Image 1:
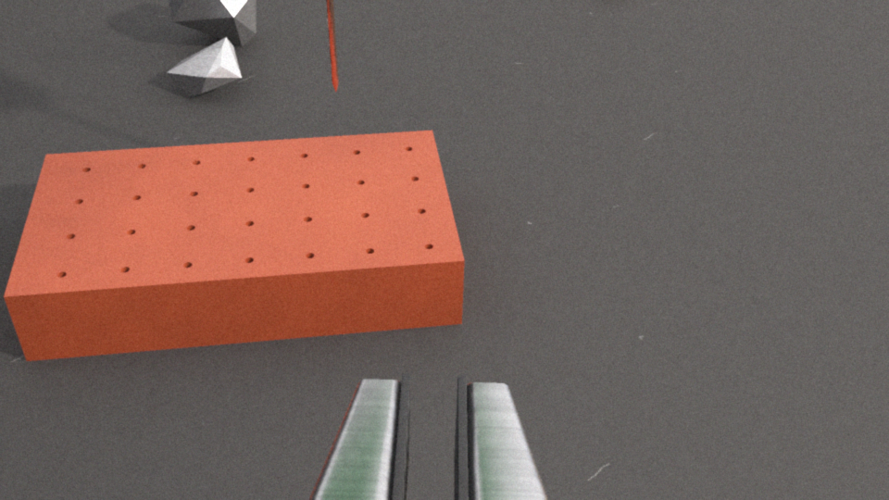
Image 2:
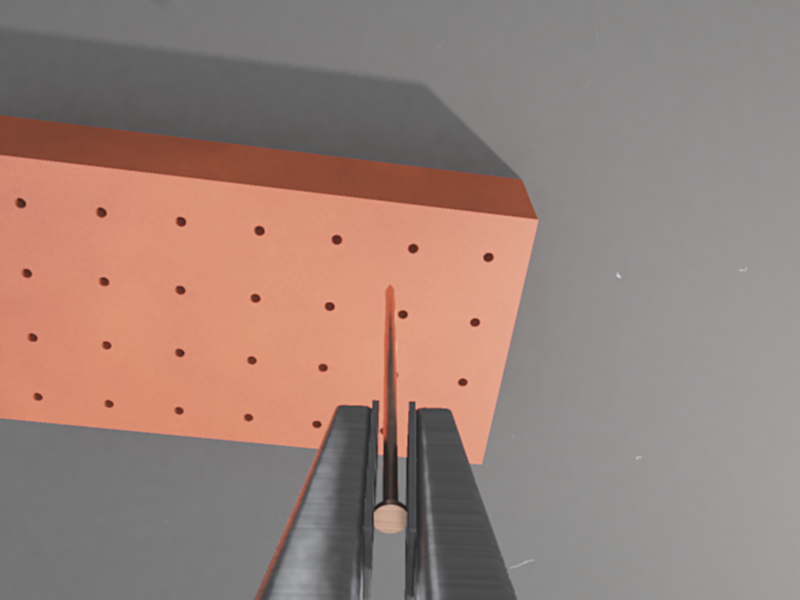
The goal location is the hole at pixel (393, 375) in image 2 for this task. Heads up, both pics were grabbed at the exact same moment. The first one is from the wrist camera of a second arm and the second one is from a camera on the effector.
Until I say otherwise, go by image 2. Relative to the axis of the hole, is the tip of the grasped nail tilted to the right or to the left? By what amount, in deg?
0 degrees
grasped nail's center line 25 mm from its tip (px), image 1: (330, 14)
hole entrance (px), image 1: (365, 215)
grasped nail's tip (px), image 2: (390, 285)
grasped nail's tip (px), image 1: (335, 91)
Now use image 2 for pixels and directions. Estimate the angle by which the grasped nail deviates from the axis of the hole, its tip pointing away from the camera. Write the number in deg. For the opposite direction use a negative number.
1
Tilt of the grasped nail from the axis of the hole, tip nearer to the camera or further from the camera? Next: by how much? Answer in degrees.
further, 1 degree
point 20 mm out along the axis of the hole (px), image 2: (394, 427)
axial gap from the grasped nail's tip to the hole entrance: 21.2 mm
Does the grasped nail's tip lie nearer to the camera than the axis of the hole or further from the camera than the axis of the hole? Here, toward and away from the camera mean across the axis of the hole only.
nearer
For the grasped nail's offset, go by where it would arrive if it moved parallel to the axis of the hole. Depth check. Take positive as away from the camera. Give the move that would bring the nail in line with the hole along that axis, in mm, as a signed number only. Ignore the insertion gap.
+35.1
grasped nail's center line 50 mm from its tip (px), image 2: (390, 444)
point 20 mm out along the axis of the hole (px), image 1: (362, 157)
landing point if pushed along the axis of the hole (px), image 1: (339, 150)
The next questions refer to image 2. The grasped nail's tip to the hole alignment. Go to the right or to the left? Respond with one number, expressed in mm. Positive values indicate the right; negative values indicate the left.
0.5
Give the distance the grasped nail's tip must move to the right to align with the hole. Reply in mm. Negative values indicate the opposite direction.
0.5
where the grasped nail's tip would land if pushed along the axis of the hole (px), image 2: (389, 238)
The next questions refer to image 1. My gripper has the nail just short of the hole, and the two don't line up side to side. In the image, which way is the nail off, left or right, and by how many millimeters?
Left, 6.7 mm
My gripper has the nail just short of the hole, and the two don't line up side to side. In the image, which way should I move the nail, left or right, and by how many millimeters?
Right, 6.7 mm
